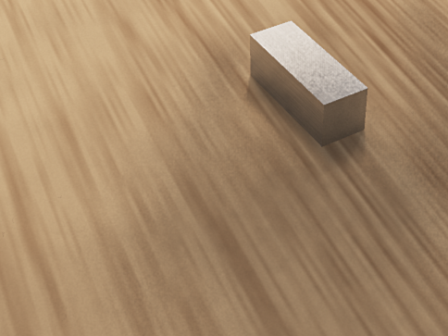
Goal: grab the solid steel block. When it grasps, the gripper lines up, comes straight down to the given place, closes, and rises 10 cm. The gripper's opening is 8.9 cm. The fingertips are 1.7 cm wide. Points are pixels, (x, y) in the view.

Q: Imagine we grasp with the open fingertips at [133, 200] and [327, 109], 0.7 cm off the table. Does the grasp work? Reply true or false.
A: false
